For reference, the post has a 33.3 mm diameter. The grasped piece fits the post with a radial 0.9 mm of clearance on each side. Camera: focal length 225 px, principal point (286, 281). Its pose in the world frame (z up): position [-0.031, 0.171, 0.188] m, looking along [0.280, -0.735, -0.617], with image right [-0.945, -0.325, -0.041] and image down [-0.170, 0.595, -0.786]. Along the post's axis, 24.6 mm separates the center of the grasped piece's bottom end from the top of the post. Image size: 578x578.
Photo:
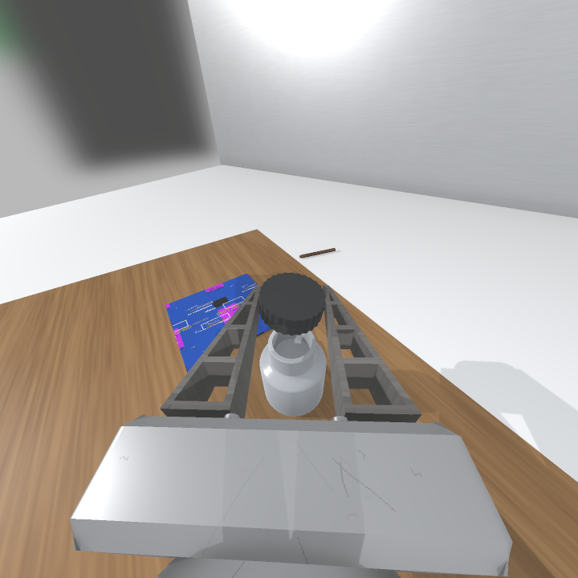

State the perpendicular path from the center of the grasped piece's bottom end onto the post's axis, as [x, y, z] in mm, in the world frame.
[-2.3, 6.4, 0.0]
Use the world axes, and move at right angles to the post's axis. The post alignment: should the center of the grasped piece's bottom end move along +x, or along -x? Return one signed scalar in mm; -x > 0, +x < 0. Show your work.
Move right ≈ -0.1 mm, along [-0.94, -0.34, 0.00]
Move farther from the camera ≈ -6.8 mm, along [0.34, -0.94, 0.00]
x: -0.1 × -0.94 + -6.8 × 0.34 = -2.2 mm
Final answer: 2.2
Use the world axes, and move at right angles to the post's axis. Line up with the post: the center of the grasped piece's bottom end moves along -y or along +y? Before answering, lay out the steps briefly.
Move right ≈ -0.1 mm, along [-0.94, -0.34, 0.00]
Move farther from the camera ≈ -6.8 mm, along [0.34, -0.94, 0.00]
y: -0.1 × -0.34 + -6.8 × -0.94 = 6.4 mm
Final answer: +y
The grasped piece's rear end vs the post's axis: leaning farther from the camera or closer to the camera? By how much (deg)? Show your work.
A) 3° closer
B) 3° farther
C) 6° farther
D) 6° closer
If it were straight, the grasped piece would be seen about 45° from end-on
It's seen about 42° from end-on
Its rear end leans 45 - 42 = 3° closer to the camera, so its leading end points farther from the camera
Final answer: A
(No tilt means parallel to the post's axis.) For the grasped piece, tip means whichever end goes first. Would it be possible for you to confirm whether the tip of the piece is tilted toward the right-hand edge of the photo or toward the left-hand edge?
It is tilted toward the left-hand edge.
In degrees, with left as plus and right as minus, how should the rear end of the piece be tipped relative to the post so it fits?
+8°
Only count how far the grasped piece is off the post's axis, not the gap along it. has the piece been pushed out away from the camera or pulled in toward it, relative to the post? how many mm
pushed out away from the camera, 6.8 mm
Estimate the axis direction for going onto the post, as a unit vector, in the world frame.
[0.00, 0.00, -1.00]
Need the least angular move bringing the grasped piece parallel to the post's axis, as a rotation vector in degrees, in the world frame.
[1, 9, 0]
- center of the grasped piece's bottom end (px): (290, 308)
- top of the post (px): (291, 341)
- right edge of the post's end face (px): (315, 340)
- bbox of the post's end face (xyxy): [268, 323, 315, 362]
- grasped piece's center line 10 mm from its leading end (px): (292, 298)
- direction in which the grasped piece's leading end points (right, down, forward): [-0.10, 0.74, 0.67]
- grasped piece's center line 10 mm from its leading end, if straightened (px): (290, 297)
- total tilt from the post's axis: 9°
